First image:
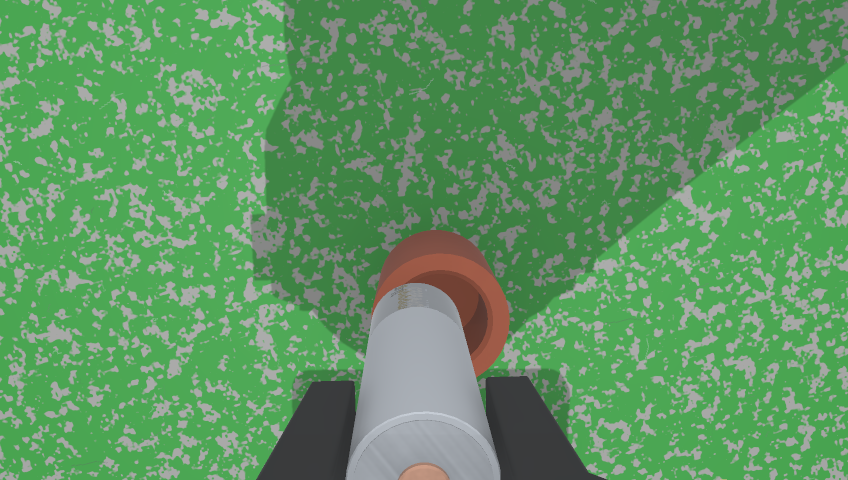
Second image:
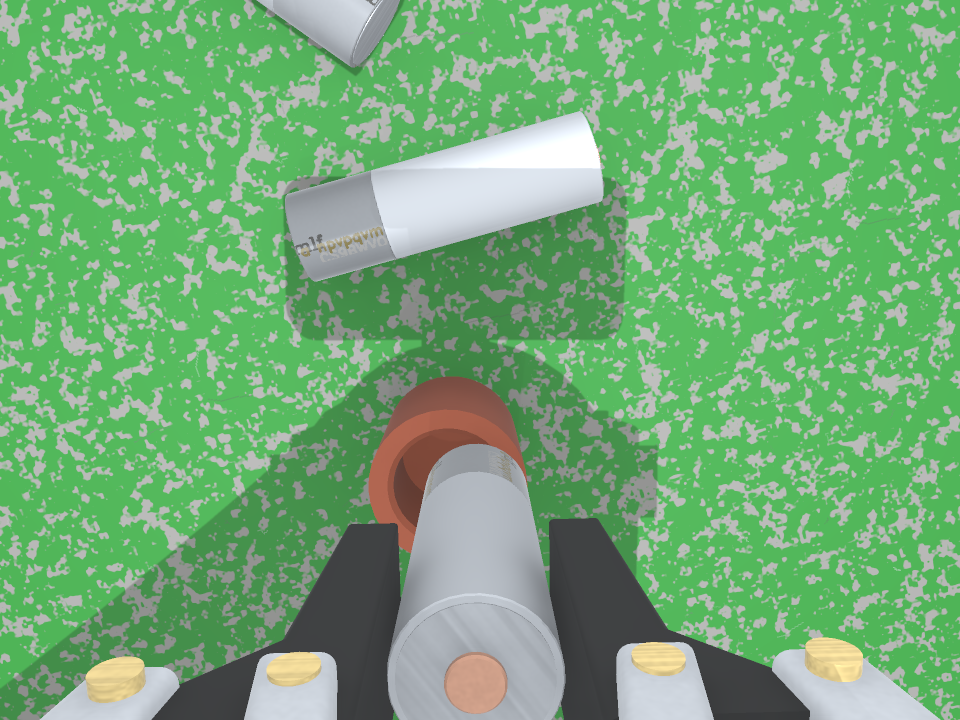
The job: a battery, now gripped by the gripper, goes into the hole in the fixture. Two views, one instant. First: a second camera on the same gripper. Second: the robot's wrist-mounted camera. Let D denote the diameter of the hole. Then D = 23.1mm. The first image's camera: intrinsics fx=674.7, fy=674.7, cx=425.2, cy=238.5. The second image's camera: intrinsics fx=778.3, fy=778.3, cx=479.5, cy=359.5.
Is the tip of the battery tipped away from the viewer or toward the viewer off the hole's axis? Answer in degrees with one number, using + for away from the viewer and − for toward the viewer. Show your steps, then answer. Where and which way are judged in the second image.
Tip at (476, 492)
50 mm back along its center line: (476, 602)
If it were straight, that would be at (480, 608)
The difference has a component of 6.3 px toward the viewer
At about 6.59 px/mm, that's 6.3 / 6.59 = 1.0 mm
Its rear end leans asin(1.0 / 50) = 1° that way, so its tip points away from the viewer
=> 1
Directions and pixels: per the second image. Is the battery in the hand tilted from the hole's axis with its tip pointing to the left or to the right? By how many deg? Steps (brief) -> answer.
Tip at (476, 492)
50 mm back along its center line: (476, 602)
If it were straight, that would be at (480, 608)
The difference has a component of 4.6 px to the left
At about 7.04 px/mm, that's 4.6 / 7.04 = 0.7 mm
Its rear end leans asin(0.7 / 50) = 1° that way, so its tip points to the right
=> right, 1°
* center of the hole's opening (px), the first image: (440, 321)
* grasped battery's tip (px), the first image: (415, 325)
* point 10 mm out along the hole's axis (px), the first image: (442, 334)
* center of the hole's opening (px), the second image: (448, 487)
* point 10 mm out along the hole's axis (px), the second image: (446, 503)
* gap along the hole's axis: 3.6 mm
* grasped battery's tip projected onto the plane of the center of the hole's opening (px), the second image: (476, 487)
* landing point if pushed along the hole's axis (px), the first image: (415, 321)
